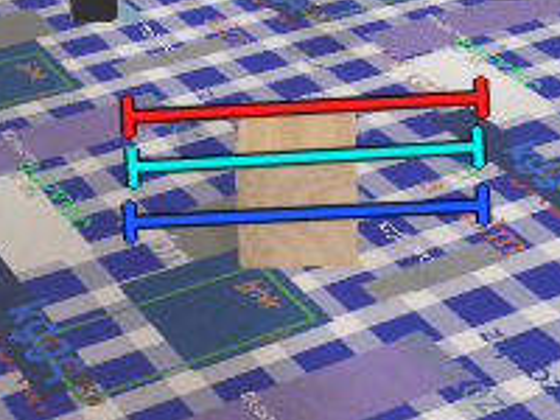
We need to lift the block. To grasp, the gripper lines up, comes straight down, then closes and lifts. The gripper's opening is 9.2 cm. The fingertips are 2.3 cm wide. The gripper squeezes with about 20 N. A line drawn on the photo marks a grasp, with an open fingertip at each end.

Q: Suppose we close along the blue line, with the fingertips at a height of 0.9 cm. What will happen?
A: It's held firmly, and lifts cleanly.
